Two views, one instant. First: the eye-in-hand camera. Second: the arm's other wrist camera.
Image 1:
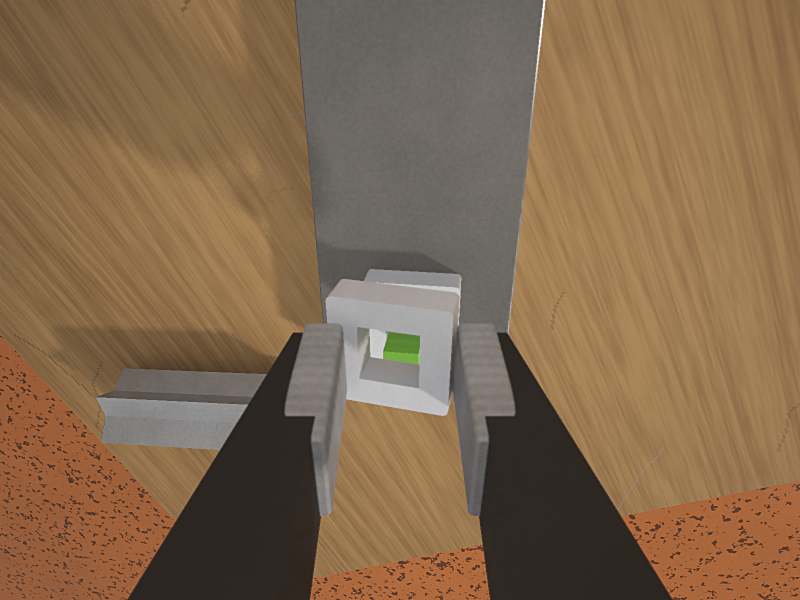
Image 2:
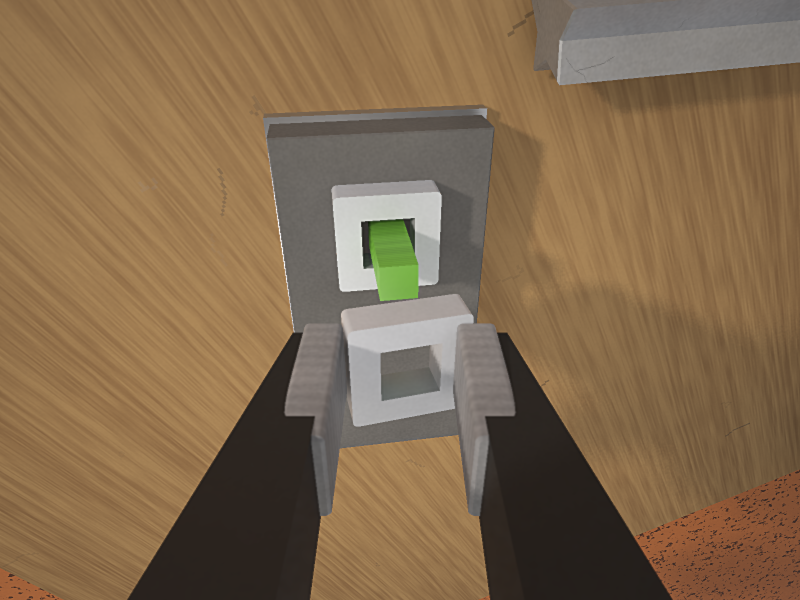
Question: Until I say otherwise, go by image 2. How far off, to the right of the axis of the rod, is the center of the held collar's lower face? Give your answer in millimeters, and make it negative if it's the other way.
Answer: -2

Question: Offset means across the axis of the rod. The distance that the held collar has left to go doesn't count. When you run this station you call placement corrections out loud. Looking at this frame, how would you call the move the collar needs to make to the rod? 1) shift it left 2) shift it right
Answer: 2

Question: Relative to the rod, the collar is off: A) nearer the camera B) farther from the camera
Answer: B

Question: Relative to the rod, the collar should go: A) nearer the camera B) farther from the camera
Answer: A

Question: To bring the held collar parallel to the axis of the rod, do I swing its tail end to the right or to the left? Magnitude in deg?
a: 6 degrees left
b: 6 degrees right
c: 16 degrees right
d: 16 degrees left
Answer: a

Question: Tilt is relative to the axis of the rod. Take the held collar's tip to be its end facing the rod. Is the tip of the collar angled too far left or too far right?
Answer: Too far left

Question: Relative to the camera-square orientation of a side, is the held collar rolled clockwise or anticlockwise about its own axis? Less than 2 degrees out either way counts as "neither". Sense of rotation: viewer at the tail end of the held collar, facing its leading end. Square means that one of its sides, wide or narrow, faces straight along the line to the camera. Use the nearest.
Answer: Clockwise
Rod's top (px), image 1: (400, 367)
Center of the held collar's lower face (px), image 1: (398, 336)
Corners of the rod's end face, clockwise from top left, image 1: (382, 351), (418, 354), (418, 382), (383, 380)
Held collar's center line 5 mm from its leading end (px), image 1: (391, 352)
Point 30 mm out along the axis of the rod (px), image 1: (373, 482)
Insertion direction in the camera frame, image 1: [0.14, -0.48, 0.87]
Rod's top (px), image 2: (399, 283)
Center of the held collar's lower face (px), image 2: (401, 349)
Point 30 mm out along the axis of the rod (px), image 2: (429, 397)
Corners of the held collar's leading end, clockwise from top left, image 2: (340, 308), (460, 292), (453, 383), (347, 401)
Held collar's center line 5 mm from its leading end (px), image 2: (408, 365)
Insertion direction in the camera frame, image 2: [-0.14, -0.55, 0.83]
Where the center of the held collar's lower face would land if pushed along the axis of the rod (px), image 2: (397, 331)
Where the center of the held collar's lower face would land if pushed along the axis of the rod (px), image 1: (402, 321)

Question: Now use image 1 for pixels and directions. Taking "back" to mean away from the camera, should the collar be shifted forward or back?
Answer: back
